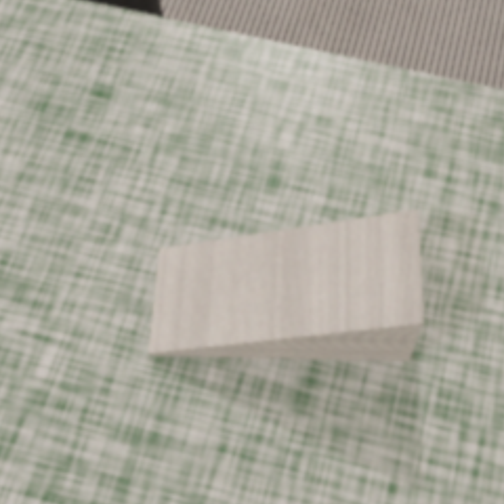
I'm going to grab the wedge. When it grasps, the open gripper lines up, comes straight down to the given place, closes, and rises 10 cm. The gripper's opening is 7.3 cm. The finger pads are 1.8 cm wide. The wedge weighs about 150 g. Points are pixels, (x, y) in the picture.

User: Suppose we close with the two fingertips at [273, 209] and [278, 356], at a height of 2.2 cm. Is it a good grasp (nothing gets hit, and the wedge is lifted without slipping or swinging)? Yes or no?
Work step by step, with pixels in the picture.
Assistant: Way in: clear.
The fingers overlap it by 0.7 cm from their tips.
Width at the pads: 5.4 cm
Once gripped, the pads press on it about 10° from head-on.
Weight: about 150 g
Center of mass: [319, 292], 1.9 cm horizontally from the middle of where it's gripped
The pads can hold that.
Answer: Yes
